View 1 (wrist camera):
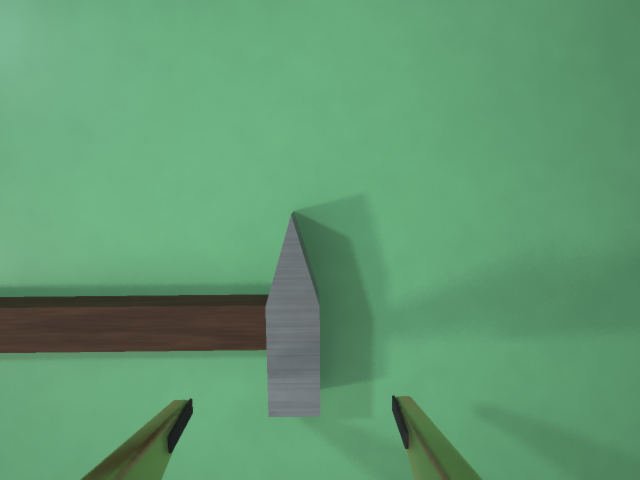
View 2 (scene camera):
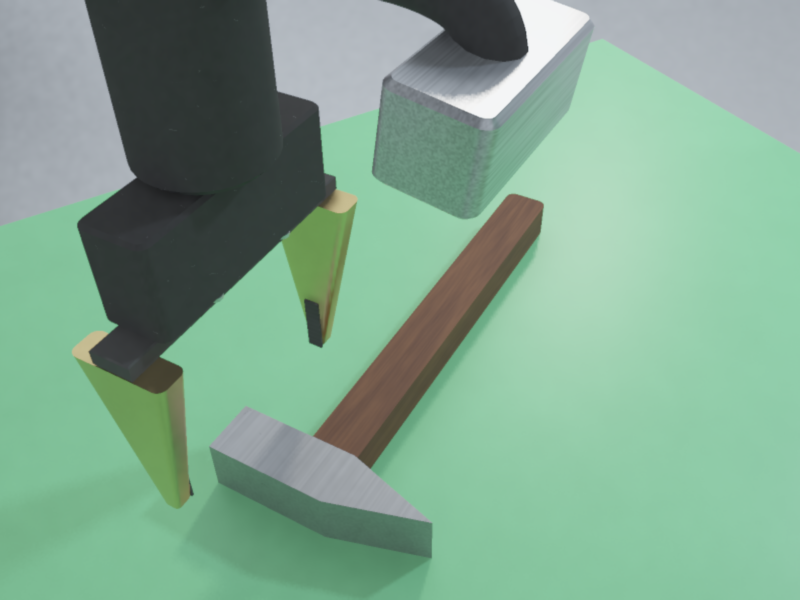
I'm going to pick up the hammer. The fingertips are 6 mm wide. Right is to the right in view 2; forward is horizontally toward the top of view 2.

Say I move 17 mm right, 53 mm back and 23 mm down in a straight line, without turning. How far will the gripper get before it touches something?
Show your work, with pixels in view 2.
Path of the gripper's tip: (256, 412) to (294, 575)
Height above the table: 41 mm to 18 mm
After 47 mm, a finger hits the hammer at (340, 453).
Answer: About 47 mm
